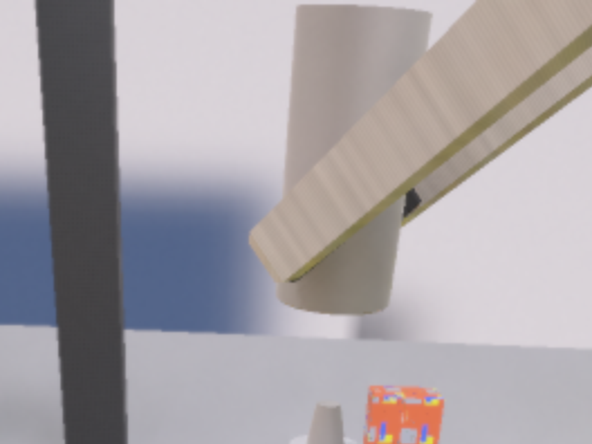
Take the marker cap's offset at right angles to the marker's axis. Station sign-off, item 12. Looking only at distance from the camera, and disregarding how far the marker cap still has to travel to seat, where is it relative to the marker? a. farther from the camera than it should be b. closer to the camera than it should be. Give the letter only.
b
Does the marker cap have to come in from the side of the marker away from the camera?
No
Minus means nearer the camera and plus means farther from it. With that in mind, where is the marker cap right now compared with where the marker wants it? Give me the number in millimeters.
-2.5 mm
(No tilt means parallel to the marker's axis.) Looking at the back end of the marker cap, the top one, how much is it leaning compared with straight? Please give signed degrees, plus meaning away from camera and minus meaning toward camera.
-7°
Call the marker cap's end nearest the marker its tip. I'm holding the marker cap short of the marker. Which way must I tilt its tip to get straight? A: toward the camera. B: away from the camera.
A
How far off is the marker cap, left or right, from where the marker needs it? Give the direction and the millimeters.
0.8 mm left
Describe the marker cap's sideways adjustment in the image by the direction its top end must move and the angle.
Left, 2°
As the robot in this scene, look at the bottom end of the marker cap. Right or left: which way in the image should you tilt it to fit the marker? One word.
right
